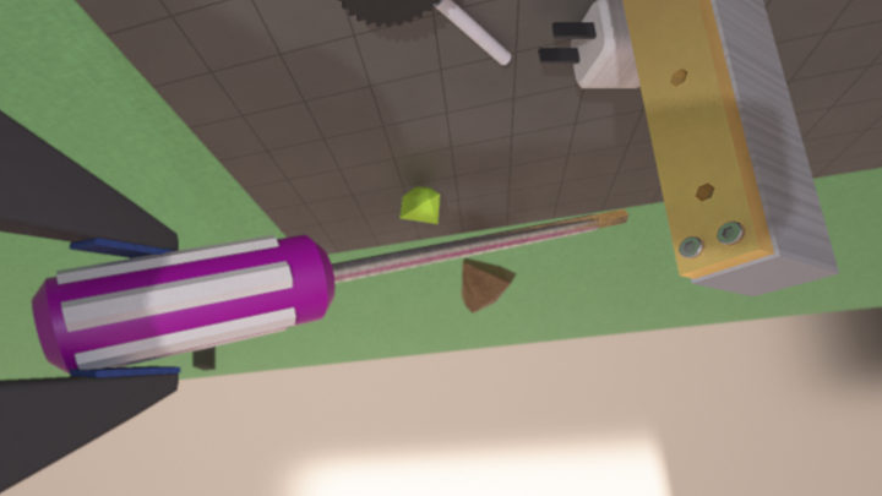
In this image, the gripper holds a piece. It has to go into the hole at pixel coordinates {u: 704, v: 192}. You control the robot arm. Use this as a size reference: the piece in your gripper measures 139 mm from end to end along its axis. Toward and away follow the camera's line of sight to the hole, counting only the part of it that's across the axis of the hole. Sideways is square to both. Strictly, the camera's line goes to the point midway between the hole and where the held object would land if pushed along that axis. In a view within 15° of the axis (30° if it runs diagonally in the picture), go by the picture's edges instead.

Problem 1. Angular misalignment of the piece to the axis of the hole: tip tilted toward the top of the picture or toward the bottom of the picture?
Up

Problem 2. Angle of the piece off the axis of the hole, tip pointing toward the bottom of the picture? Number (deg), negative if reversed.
-19

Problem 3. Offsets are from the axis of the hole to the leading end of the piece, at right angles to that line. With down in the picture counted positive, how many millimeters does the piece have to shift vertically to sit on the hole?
-11.1 mm

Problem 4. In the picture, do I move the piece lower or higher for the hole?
Move it higher in the picture.

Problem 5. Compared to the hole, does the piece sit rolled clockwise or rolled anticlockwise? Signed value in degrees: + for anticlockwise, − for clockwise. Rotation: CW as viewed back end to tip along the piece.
-13

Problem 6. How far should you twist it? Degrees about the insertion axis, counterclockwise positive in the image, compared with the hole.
+13

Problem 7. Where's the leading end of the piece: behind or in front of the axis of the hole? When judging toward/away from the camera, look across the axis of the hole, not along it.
Behind

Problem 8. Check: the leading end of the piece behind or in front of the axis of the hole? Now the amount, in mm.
13.1 mm behind
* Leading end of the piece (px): (622, 216)
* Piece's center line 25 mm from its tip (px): (546, 231)
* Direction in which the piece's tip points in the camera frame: [0.92, -0.22, 0.33]
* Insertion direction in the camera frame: [0.88, 0.07, 0.48]
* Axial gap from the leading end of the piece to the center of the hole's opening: 5.9 mm
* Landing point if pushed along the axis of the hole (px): (636, 220)
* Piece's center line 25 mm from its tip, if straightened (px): (557, 197)
